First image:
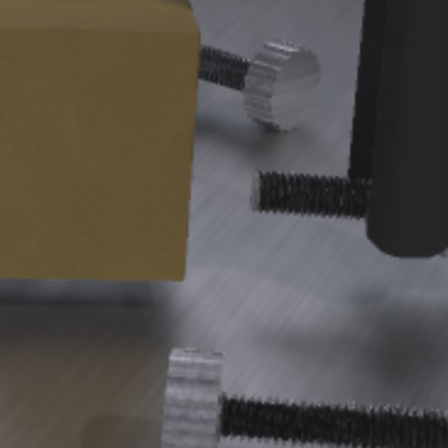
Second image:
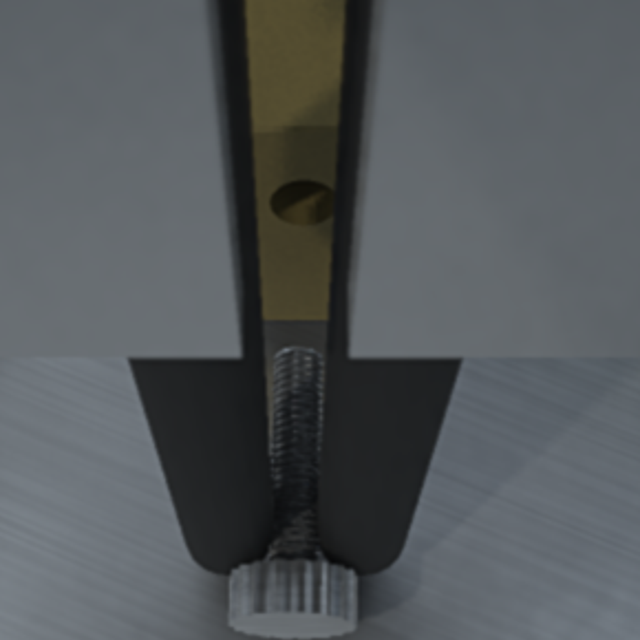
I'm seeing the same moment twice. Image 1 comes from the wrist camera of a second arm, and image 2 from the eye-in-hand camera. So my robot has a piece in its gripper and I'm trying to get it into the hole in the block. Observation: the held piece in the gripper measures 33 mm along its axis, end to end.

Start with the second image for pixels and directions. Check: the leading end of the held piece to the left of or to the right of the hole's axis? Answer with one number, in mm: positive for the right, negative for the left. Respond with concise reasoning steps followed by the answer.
Tip at (298, 358), hole at (304, 203)
Gap along the axis ≈ 9.9 mm
Pushed straight in, it lands at (298, 284)
Its miss has a component of 5.6 px to the left
Scale that way ≈ 8.79 px/mm
Offset = 5.6 / 8.79 = 0.6 mm
Final answer: -0.6

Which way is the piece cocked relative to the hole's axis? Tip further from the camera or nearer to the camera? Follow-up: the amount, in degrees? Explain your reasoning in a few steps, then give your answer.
If it were straight, the piece would be seen about 60° from end-on
It's seen about 63° from end-on
Its rear end leans 63 - 60 = 3° further from the camera, so its tip points nearer to the camera
Final answer: 3° nearer

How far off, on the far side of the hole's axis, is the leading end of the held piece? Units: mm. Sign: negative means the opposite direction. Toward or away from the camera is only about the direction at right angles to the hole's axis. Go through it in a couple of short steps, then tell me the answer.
The second image: tip at (298, 358), hole at (304, 203)
The first image: tip at (253, 191), hole at (187, 84)
Let g be the gap along the axis, d the offset away from the second image's camera, and s the offset to the right in the second image
s ≈ -0.6 mm
In the second image it looks 16.8 mm out along the axis: 0.79 g + 0.61 d = 16.8
In the first image it looks 14.1 mm across the axis (down is positive): 0.95 d - 0.32 s = 14.1
Solving: g = 10.0 mm, d = 14.6 mm
Final answer: 14.6

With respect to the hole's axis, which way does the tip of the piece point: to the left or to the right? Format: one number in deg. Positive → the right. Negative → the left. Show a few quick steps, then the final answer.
Tip at (298, 358)
30 mm back along its center line: (293, 604)
If it were straight, that would be at (298, 601)
The difference has a component of 5.8 px to the left
At about 8.93 px/mm, that's 5.8 / 8.93 = 0.6 mm
Its rear end leans asin(0.6 / 30) = 1° that way, so its tip points to the right
Final answer: 1
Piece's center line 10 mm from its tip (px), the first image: (326, 196)
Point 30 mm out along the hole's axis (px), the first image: (409, 90)
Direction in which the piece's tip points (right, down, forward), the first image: [-0.99, -0.08, -0.12]
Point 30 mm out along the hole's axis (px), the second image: (304, 464)
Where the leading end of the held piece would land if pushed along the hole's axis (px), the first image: (180, 189)

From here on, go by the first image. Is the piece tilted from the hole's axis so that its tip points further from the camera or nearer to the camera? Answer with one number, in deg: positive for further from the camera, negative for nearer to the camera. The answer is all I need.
0
